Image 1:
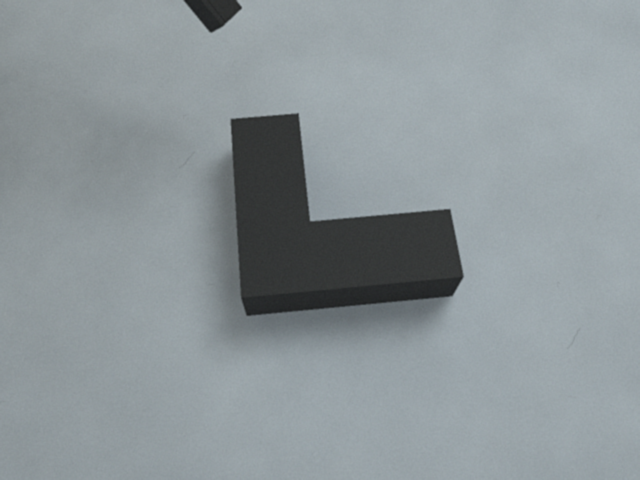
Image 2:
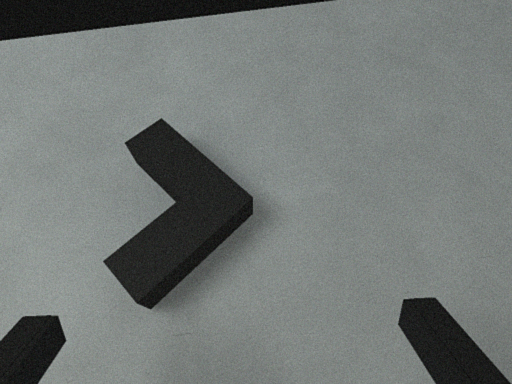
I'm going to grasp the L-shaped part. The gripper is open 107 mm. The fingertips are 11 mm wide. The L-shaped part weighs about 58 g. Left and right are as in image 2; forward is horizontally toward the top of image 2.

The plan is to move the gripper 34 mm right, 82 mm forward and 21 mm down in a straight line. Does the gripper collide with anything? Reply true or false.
false
